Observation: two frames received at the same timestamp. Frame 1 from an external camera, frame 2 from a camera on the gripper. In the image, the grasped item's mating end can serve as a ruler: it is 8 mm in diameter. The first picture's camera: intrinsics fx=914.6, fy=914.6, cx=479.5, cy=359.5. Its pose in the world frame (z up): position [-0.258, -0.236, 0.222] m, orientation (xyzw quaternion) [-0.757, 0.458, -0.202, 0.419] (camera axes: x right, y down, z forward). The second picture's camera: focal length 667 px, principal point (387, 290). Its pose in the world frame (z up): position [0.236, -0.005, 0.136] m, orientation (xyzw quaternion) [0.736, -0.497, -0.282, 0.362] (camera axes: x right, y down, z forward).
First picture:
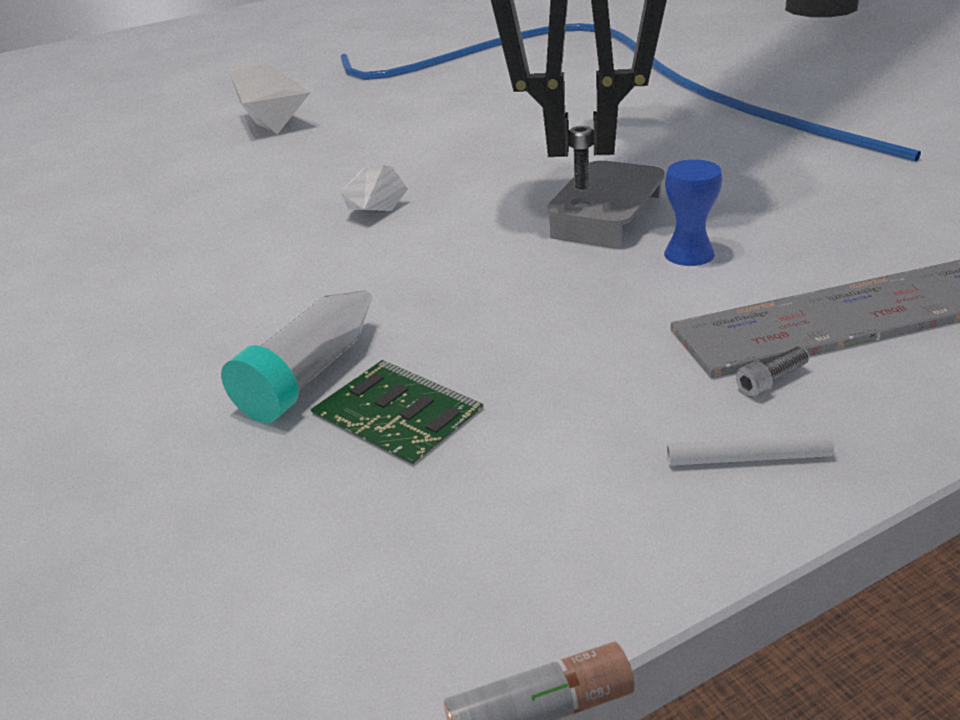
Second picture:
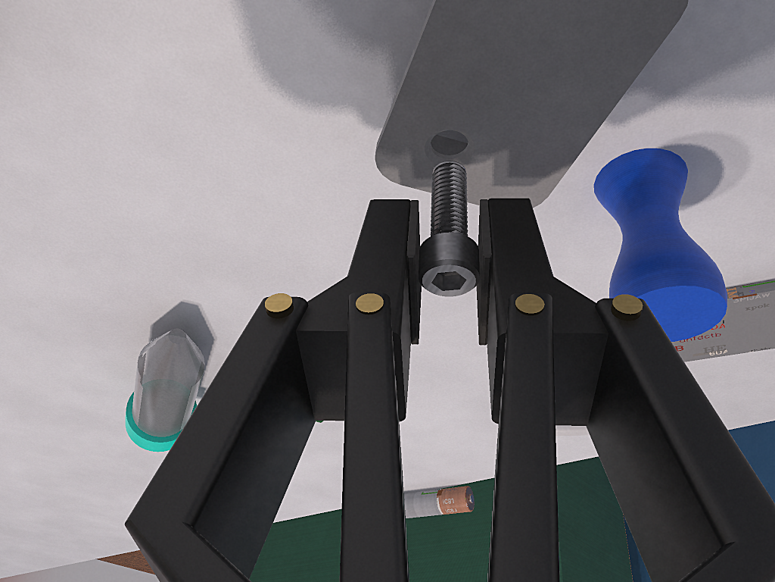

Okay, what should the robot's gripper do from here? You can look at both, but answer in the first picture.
It's lined up and straight, so push it straight in.
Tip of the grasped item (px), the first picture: (581, 187)
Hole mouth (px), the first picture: (582, 202)
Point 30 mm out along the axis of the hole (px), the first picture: (581, 147)
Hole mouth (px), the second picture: (449, 148)
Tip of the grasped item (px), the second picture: (449, 172)
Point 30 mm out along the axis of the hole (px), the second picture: (449, 247)
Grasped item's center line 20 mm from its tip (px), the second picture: (449, 239)
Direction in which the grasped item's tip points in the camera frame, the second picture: [0.06, -0.81, 0.58]
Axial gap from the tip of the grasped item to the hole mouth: 8.2 mm
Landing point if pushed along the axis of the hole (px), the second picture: (449, 147)
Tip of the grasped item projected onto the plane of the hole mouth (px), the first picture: (582, 202)
